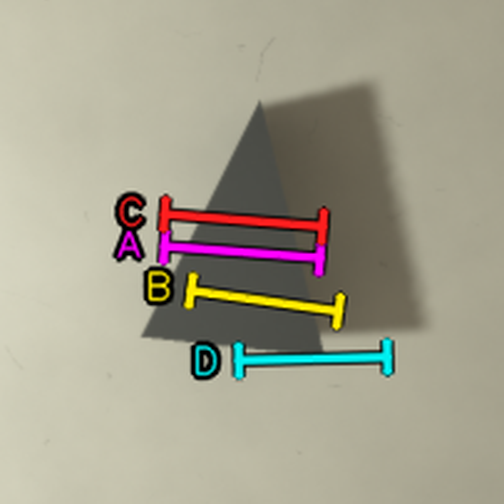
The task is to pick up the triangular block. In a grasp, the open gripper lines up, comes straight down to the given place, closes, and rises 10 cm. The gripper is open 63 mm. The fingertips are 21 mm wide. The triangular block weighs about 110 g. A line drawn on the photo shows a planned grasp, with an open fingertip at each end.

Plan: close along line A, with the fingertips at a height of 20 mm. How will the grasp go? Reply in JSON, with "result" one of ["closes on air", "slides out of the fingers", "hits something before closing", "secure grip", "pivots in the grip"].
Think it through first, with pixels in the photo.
Open fingertips: (164, 246) and (320, 258)
Way in: clear.
The fingers overlap it by 16 mm from their tips.
Width at the pads: 53 mm
Once gripped, the pads press on it about 20° from head-on.
Weight: about 110 g
Center of mass: (243, 261), 4 mm horizontally from the middle of where it's gripped
The pads can hold that.
Answer: {"result": "secure grip"}
